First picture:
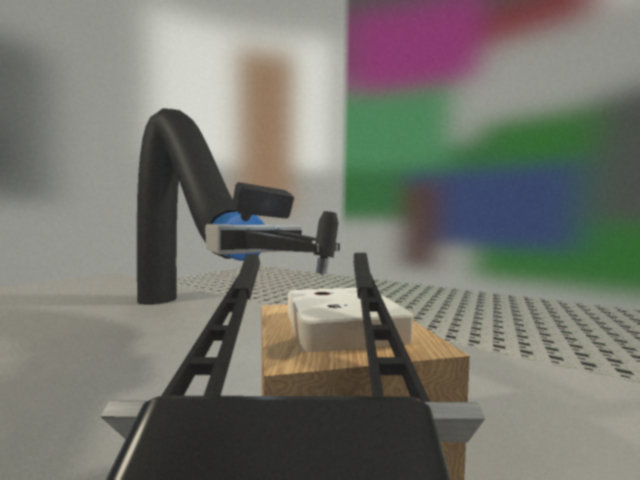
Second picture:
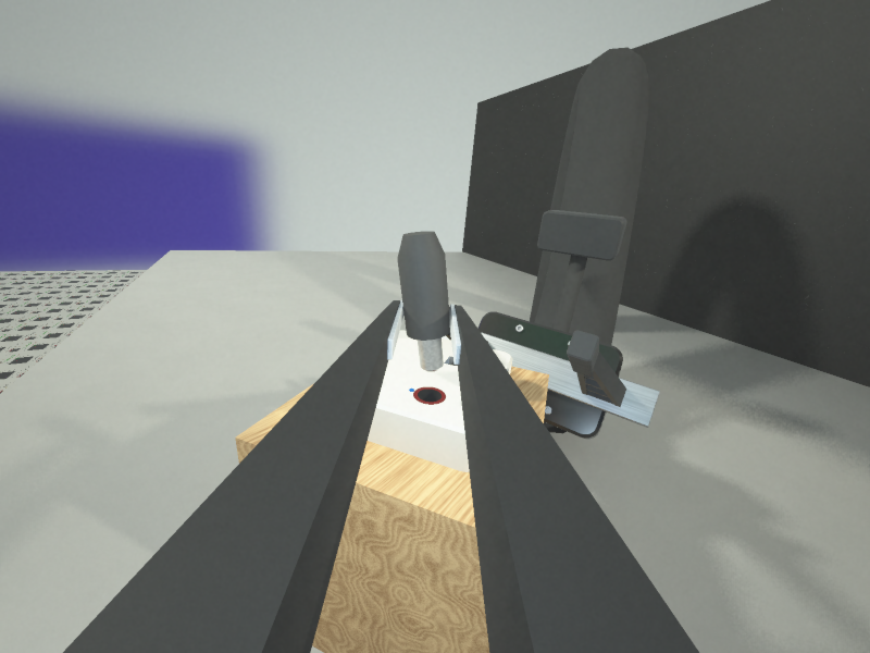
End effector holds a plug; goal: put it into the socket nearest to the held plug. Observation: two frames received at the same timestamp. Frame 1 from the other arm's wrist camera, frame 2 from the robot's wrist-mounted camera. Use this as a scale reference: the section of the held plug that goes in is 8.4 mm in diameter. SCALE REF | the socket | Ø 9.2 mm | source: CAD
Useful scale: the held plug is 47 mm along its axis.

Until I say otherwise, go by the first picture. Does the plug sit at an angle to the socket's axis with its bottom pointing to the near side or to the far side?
near side
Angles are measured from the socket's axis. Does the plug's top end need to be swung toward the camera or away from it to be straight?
The top end needs to be swung toward the camera.
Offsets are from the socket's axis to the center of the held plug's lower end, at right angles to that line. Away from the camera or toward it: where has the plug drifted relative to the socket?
Away from it
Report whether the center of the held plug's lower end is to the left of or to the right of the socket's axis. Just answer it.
left
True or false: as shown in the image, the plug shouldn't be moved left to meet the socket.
True
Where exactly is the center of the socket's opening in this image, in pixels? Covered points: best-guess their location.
(322, 293)
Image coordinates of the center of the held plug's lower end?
(320, 275)
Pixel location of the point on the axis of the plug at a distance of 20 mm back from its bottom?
(324, 248)
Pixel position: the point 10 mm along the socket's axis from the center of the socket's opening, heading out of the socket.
(322, 279)
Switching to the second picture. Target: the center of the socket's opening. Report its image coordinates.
(429, 395)
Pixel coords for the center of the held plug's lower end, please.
(432, 367)
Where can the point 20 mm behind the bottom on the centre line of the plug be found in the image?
(426, 315)
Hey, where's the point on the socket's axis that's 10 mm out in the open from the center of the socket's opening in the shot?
(431, 371)
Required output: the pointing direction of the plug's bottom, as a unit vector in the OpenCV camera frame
[0.08, 0.93, 0.36]
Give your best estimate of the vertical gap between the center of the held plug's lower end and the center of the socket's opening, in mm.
13
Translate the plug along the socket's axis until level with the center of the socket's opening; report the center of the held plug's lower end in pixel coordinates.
(429, 399)
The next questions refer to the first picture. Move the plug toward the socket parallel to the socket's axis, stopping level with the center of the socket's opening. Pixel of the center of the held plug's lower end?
(320, 292)
